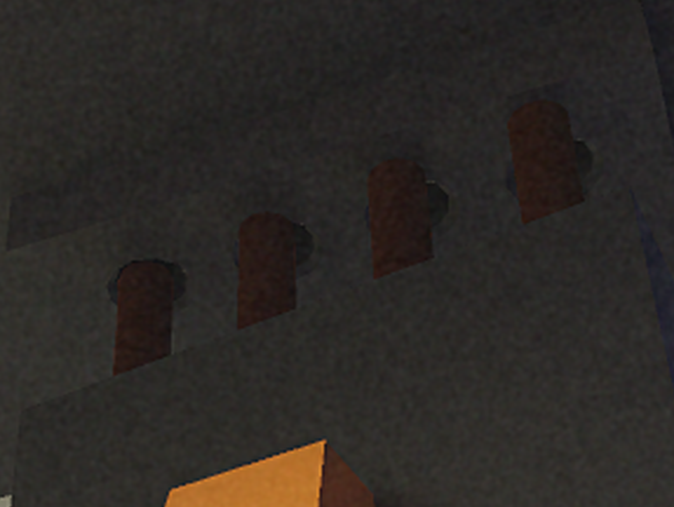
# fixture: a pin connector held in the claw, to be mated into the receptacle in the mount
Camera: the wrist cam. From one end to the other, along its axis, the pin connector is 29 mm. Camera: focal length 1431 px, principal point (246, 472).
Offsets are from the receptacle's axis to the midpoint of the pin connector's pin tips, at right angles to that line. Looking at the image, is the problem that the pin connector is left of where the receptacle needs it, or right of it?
It's left of it.
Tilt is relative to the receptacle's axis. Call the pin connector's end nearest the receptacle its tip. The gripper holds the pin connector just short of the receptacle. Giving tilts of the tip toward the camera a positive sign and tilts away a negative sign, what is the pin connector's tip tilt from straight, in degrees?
-2°
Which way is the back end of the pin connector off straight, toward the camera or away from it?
Toward the camera, by 2°.
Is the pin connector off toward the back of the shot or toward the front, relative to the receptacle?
Toward the front
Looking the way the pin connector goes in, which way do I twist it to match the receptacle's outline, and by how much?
Clockwise, 7°
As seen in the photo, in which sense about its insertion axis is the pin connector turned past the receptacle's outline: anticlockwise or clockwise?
anticlockwise
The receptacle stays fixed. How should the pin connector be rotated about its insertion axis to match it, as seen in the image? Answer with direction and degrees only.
clockwise 7 degrees
